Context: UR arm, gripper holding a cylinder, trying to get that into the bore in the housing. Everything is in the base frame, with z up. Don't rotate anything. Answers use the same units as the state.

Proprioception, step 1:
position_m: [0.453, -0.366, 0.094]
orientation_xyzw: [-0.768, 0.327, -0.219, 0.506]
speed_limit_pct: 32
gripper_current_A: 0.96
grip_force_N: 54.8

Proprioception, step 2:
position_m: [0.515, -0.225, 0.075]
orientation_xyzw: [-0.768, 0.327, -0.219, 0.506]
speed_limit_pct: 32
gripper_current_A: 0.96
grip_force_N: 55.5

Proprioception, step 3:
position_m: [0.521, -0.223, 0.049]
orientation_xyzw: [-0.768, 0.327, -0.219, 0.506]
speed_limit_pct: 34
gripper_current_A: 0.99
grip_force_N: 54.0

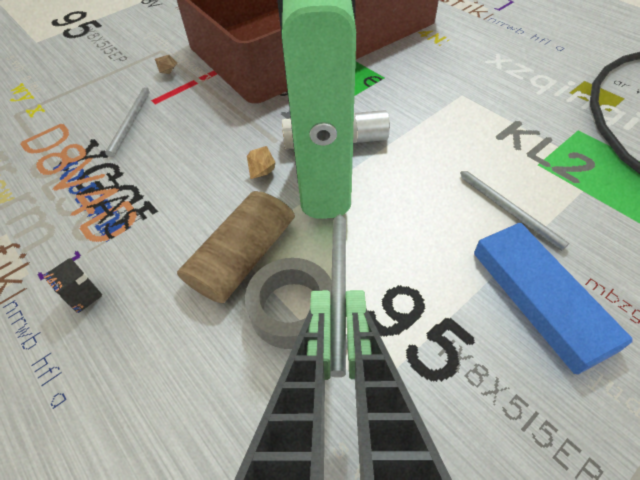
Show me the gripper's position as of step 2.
[0.515, -0.225, 0.075]

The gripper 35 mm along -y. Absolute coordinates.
[0.521, -0.258, 0.049]
